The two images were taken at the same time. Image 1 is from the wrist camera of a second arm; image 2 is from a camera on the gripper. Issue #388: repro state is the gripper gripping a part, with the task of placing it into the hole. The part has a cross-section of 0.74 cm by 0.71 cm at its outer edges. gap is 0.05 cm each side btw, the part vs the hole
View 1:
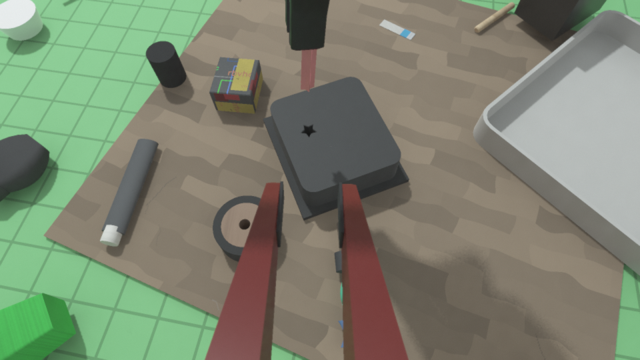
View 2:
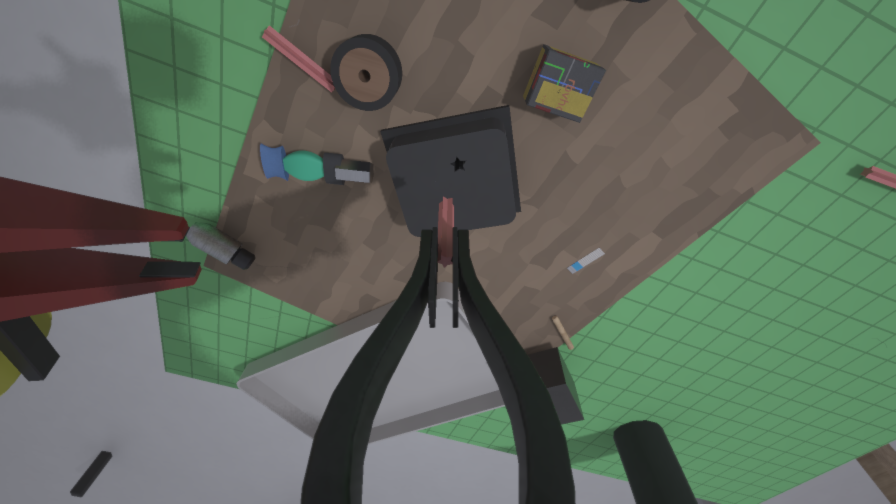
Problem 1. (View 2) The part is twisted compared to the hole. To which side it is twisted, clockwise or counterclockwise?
Counterclockwise
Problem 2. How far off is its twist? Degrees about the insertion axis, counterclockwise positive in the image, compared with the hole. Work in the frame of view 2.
+15
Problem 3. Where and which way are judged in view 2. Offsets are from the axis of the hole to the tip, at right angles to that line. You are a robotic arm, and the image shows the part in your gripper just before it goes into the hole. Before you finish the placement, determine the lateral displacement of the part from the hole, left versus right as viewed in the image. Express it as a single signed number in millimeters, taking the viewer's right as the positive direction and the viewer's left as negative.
-4 mm
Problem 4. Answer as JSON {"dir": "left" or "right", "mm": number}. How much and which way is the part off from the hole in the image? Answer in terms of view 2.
{"dir": "left", "mm": 4}
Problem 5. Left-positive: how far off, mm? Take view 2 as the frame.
4 mm
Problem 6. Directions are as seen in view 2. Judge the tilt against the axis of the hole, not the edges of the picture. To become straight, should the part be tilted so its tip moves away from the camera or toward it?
It should be tilted so its tip moves away from the camera.
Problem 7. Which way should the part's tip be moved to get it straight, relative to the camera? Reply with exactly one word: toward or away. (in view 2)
away
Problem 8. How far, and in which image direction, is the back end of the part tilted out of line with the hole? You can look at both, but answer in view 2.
3° to the right
